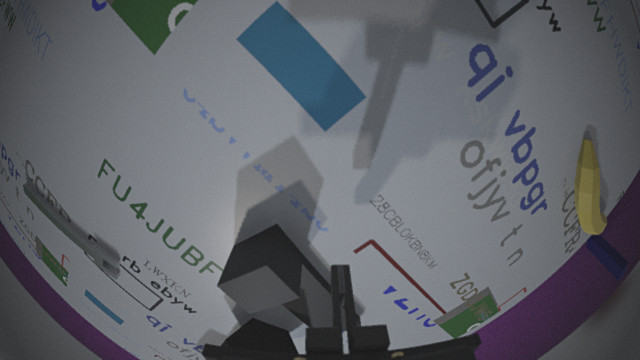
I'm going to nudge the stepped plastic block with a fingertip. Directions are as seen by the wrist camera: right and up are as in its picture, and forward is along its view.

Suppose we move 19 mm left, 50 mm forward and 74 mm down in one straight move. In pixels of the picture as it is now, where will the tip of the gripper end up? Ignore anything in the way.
(308, 332)

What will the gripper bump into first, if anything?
Nothing

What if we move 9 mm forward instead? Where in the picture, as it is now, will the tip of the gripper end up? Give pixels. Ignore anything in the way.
(338, 265)

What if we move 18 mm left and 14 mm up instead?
(304, 245)

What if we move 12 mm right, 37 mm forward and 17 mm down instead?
(352, 274)

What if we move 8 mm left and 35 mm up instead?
(323, 204)

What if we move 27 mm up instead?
(340, 220)

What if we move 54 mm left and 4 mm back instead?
(236, 270)

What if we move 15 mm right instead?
(368, 269)
